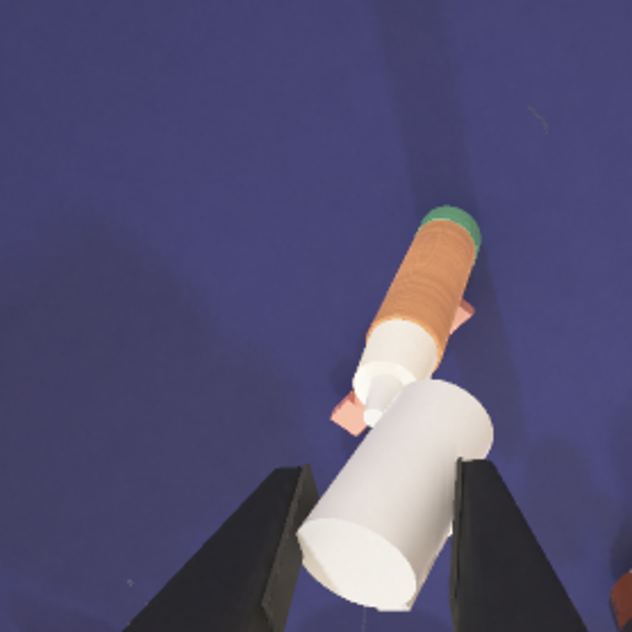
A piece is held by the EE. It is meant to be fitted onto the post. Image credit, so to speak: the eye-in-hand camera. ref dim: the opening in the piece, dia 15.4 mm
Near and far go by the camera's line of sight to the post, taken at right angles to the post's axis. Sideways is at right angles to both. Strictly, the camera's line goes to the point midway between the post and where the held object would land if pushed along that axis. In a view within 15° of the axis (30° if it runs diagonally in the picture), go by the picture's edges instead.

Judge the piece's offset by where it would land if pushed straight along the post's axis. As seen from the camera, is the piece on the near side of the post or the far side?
near
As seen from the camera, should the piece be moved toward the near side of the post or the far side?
far
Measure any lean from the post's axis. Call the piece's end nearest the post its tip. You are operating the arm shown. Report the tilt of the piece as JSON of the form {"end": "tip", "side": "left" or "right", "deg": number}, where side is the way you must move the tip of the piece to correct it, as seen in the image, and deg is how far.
{"end": "tip", "side": "left", "deg": 10}
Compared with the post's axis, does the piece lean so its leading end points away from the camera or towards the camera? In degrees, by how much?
Towards, 5°
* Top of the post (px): x=375, y=418
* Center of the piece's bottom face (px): x=443, y=422
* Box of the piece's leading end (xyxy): [394, 378, 493, 462]
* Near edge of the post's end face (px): x=377, y=410
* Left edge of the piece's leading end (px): x=395, y=398
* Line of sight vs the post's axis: 41°
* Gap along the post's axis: 3 mm
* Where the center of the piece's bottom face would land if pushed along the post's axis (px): x=446, y=413
